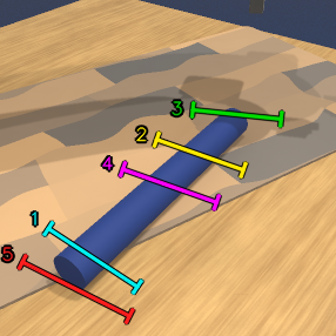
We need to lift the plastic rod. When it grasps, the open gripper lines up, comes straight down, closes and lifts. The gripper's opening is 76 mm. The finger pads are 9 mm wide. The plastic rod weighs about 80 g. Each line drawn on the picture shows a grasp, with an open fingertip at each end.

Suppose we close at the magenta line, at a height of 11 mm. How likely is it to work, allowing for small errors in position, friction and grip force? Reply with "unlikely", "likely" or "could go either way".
likely
